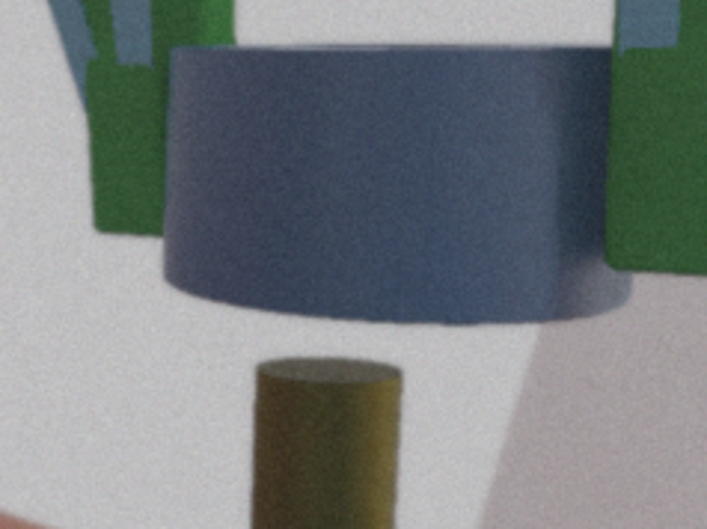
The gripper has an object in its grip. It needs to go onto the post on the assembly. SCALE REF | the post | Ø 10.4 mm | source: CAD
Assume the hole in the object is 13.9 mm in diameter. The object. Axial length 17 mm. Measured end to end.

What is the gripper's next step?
Shift the object 4 mm left and 2 mm towards the camera. Then guide it straight on.
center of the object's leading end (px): x=384, y=284
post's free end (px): x=328, y=368
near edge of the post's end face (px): x=326, y=382
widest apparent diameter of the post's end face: 150 px
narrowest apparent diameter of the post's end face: 26 px
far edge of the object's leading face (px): x=383, y=253
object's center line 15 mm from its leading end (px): x=400, y=75
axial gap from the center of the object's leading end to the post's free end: 6 mm
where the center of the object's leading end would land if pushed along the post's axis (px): x=380, y=364
